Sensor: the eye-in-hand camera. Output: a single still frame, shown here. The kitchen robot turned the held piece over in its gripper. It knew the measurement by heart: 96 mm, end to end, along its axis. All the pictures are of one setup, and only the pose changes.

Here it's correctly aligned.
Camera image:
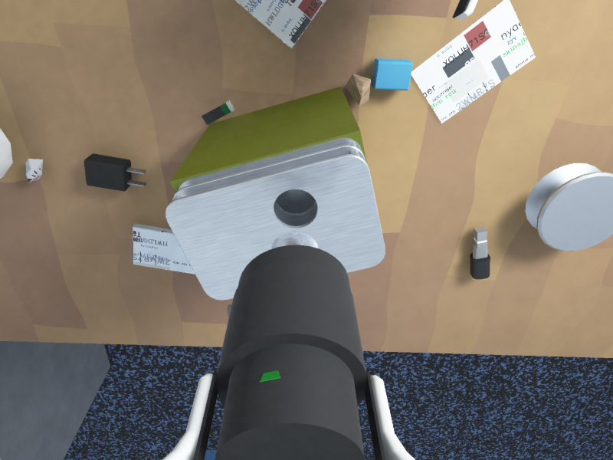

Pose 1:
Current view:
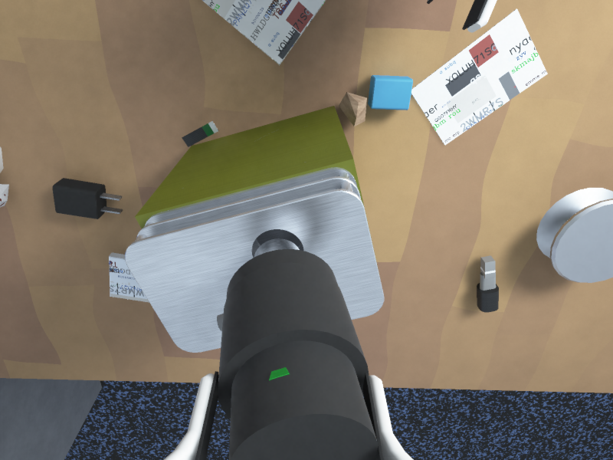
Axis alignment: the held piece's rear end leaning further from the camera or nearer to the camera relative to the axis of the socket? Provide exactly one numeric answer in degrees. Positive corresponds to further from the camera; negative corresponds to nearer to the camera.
-2

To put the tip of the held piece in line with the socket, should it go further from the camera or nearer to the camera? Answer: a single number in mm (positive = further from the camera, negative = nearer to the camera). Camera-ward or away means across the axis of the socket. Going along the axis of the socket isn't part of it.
-1.9
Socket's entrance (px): (277, 251)
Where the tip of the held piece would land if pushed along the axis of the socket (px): (277, 255)

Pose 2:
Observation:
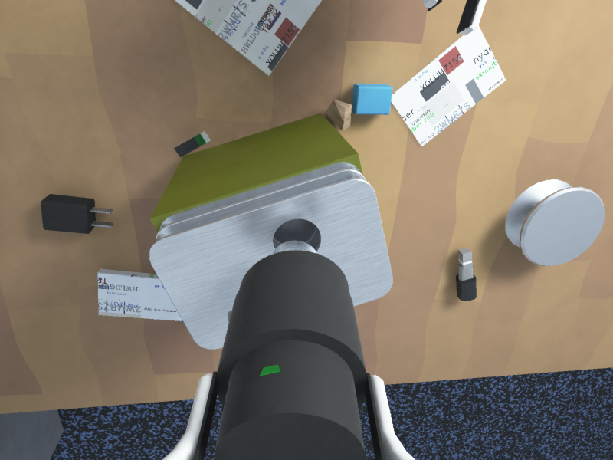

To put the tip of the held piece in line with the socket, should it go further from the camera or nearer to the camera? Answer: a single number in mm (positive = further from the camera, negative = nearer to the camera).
-1.5
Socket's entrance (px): (297, 240)
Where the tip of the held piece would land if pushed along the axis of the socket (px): (291, 244)

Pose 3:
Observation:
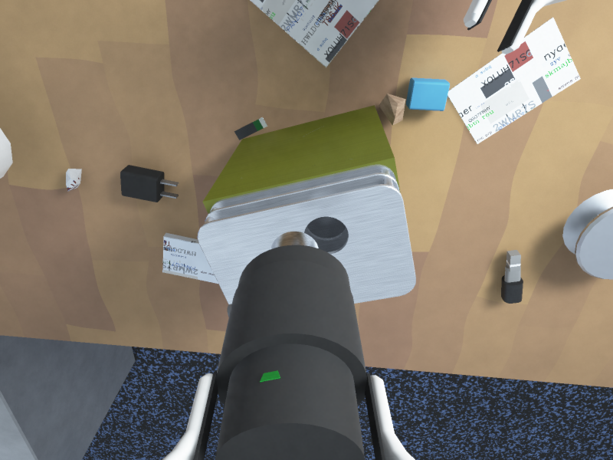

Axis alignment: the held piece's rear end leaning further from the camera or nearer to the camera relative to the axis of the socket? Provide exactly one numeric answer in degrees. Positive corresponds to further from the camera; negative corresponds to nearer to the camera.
0

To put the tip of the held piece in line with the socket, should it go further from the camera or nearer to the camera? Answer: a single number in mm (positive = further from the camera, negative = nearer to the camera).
10.9
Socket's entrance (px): (326, 236)
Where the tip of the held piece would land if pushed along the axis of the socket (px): (299, 216)

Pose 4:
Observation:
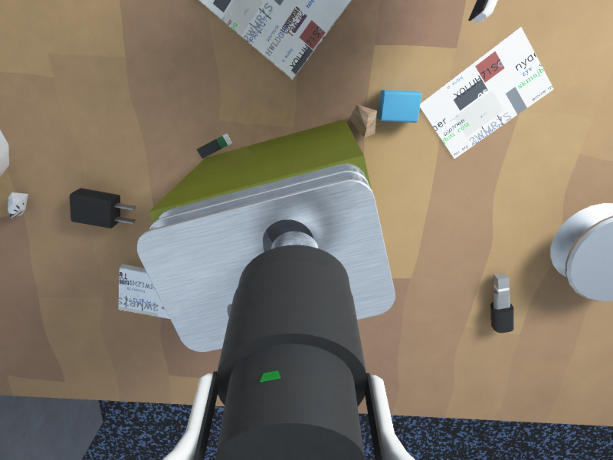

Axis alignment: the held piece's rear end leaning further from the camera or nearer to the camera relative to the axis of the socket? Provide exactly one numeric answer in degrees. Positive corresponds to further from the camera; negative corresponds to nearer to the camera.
7

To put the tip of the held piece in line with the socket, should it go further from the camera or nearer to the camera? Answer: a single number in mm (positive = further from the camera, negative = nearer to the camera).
-1.5
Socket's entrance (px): (288, 243)
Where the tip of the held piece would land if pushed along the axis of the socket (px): (295, 247)

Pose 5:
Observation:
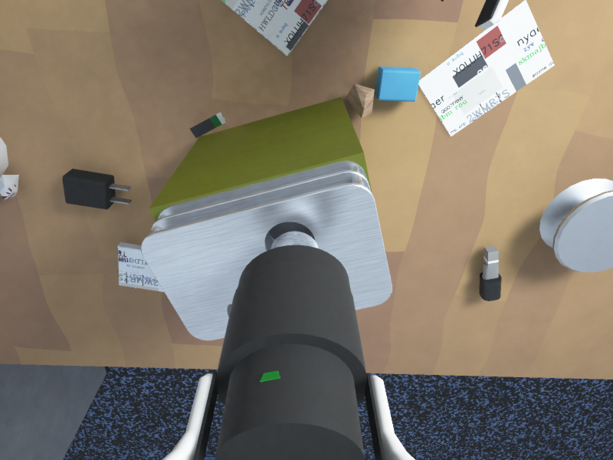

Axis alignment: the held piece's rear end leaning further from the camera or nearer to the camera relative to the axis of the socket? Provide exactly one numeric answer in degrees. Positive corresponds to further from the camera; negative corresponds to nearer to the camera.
0

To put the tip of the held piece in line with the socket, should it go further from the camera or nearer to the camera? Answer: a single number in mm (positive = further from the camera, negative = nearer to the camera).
1.4
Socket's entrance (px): (290, 243)
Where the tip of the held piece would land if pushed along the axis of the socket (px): (294, 241)

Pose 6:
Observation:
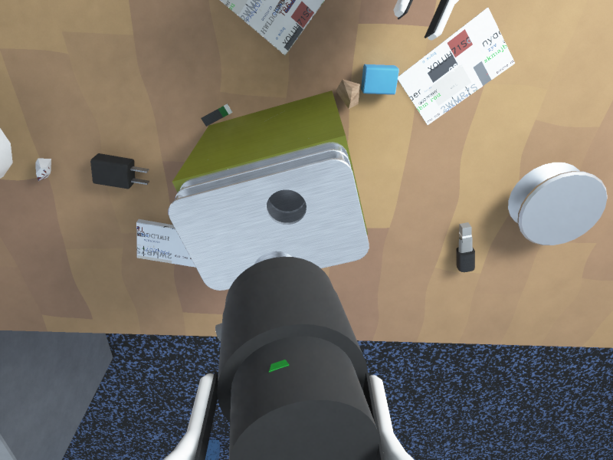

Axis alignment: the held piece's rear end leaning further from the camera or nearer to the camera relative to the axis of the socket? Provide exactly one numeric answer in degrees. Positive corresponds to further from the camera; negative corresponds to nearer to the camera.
-10

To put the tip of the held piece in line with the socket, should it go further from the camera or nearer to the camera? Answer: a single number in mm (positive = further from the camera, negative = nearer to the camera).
-0.4
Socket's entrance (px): (286, 207)
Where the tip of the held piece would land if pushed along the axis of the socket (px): (280, 207)

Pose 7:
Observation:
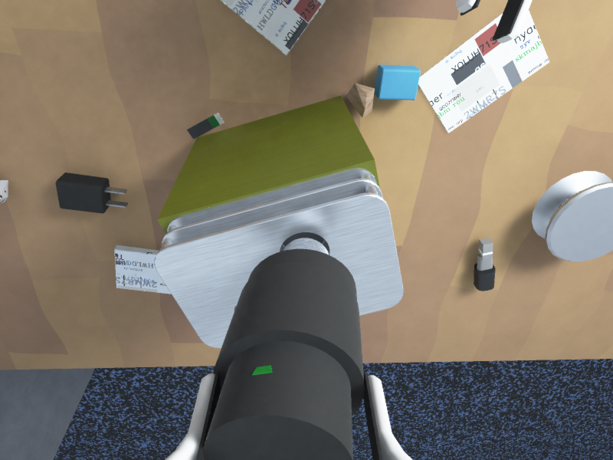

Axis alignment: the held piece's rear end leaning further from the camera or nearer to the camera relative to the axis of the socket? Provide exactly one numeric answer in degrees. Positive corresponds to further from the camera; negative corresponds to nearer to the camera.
-6

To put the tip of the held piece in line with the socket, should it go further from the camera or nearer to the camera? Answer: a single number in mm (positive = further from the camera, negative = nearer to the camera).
2.4
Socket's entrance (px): (304, 253)
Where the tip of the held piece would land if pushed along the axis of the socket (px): (305, 249)
